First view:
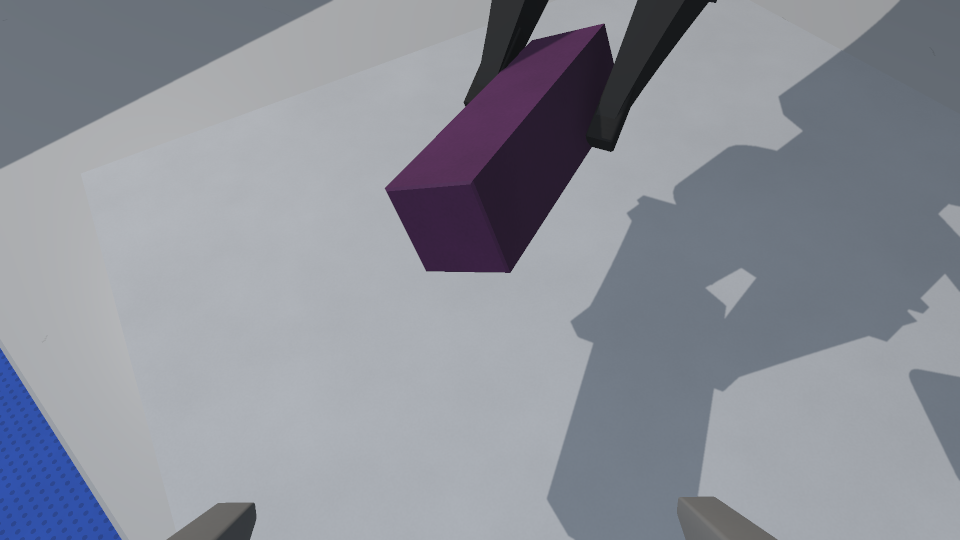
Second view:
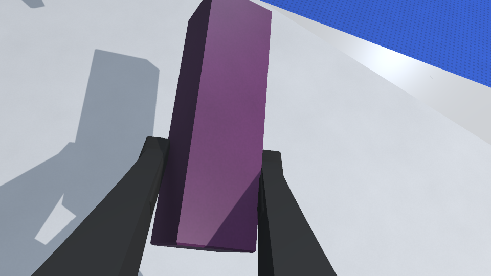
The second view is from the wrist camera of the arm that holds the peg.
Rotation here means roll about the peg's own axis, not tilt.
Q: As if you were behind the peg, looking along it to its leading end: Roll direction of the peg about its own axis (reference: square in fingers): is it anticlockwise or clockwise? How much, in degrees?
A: Clockwise, 24°
